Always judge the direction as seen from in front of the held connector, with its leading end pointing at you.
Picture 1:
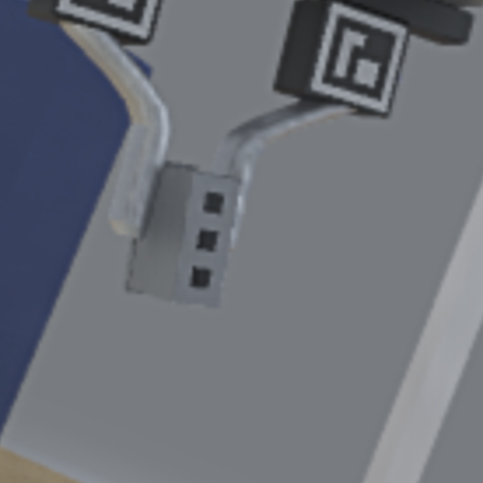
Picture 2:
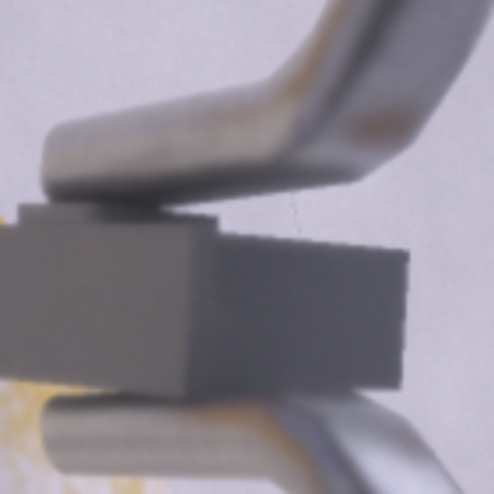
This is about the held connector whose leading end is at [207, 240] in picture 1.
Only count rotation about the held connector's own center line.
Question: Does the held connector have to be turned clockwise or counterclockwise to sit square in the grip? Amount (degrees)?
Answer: clockwise, 5°
